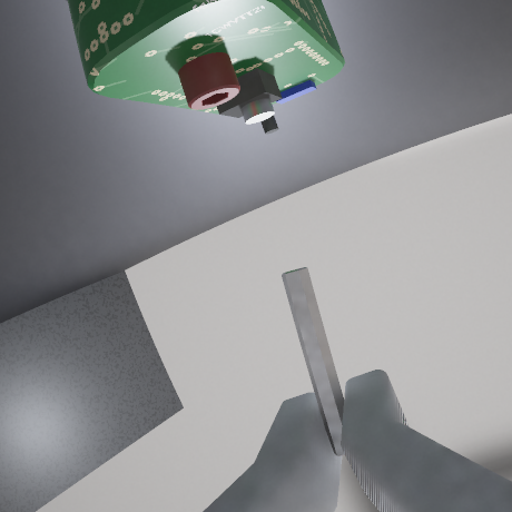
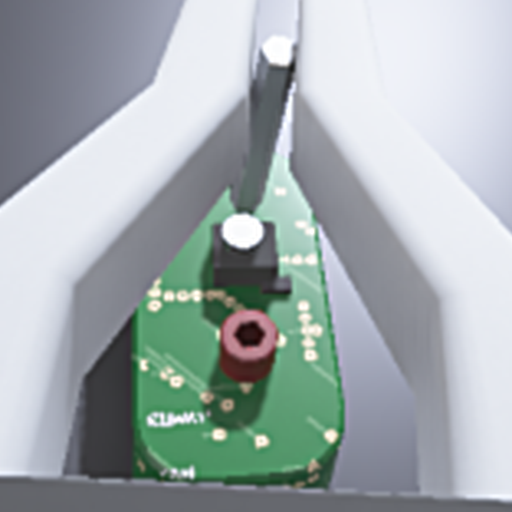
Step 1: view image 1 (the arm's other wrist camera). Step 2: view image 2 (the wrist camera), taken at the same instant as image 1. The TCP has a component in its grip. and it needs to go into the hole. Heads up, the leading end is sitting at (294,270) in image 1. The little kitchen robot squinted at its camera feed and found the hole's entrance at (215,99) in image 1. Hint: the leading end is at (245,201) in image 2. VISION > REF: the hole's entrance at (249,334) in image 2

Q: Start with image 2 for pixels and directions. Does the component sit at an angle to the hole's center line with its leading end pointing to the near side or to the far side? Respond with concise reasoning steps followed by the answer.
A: If it were straight, the component would be seen about 39° from end-on
It's seen about 32° from end-on
Its rear end leans 39 - 32 = 7° to the near side, so its leading end points to the far side
Answer: Far side

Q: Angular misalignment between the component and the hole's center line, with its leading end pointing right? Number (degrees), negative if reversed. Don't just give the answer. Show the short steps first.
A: Leading end at (245,201)
30 mm back along its center line: (276,68)
If it were straight, that would be at (261,42)
The difference has a component of 17.0 px right
At about 8.35 px/mm, that's 17.0 / 8.35 = 2.0 mm
Its rear end leans asin(2.0 / 30) = 4° that way, so its leading end points left
Answer: -4

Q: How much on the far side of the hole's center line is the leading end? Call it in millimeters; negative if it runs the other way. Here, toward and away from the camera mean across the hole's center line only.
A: 0.1

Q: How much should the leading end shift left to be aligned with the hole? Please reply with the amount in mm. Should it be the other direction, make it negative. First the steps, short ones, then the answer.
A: Leading end at (245,201), hole at (249,334)
Gap along the axis ≈ 32.7 mm
Pushed straight in, it lands at (231,331)
Its miss has a component of 18.1 px left
Scale that way ≈ 6.27 px/mm
Offset = 18.1 / 6.27 = 2.9 mm
Answer: -2.9
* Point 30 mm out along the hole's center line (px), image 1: (272,261)
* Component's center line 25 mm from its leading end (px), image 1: (332,408)
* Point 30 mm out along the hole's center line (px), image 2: (264,216)
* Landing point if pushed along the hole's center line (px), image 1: (230,92)

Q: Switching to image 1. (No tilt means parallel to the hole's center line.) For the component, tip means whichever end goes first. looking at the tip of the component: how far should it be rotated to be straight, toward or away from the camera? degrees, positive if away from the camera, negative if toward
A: -6°
